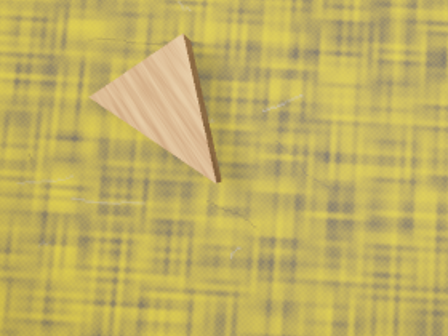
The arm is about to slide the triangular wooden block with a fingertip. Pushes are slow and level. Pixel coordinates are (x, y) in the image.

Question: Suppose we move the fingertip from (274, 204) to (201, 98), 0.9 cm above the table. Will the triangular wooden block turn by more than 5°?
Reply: No
